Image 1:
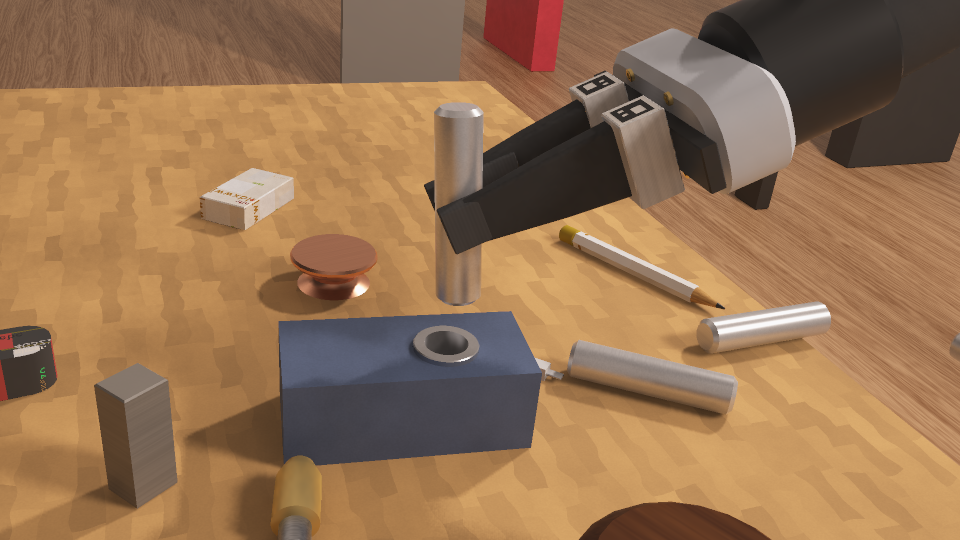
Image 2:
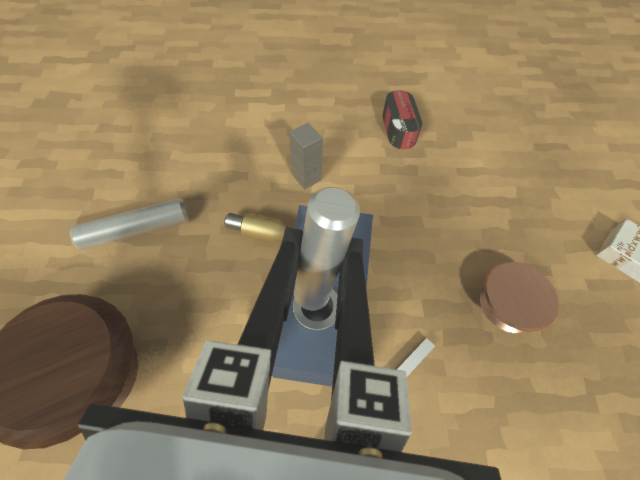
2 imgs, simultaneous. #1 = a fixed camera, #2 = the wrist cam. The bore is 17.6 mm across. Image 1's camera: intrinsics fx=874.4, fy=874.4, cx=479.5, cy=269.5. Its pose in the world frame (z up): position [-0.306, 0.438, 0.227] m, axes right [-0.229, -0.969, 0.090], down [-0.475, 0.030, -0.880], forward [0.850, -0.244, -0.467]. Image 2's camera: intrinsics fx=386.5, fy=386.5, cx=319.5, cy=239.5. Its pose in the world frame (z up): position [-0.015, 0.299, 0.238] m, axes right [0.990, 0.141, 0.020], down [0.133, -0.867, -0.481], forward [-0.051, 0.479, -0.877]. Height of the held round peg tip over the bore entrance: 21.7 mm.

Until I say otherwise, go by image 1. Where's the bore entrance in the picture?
(446, 342)

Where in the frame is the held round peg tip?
(458, 298)

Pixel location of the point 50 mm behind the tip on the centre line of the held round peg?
(458, 172)

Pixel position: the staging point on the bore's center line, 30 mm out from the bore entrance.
(452, 276)

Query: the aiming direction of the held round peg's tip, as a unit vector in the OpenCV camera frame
[-0.01, 0.92, 0.40]

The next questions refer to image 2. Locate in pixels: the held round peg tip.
(311, 294)

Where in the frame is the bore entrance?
(317, 305)

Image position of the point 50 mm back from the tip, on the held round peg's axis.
(325, 242)

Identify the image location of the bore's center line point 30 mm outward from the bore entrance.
(318, 284)

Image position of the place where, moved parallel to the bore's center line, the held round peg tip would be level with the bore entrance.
(311, 309)

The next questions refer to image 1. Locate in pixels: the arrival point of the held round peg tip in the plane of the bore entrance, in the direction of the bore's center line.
(454, 346)

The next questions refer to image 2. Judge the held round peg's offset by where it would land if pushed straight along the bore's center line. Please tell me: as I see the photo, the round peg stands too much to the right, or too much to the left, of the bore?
Too much to the left

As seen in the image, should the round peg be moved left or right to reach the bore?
Right

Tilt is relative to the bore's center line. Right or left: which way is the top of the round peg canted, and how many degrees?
Right, 6 degrees

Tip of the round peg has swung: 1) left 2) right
1

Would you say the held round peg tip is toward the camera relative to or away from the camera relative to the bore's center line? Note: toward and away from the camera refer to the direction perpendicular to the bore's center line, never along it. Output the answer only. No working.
toward

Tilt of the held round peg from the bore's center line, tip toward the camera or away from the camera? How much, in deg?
toward, 3°

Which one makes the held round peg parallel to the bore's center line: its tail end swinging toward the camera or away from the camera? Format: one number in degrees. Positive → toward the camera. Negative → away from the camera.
+3

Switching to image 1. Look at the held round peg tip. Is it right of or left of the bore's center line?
right

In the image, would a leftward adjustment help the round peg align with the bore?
Yes
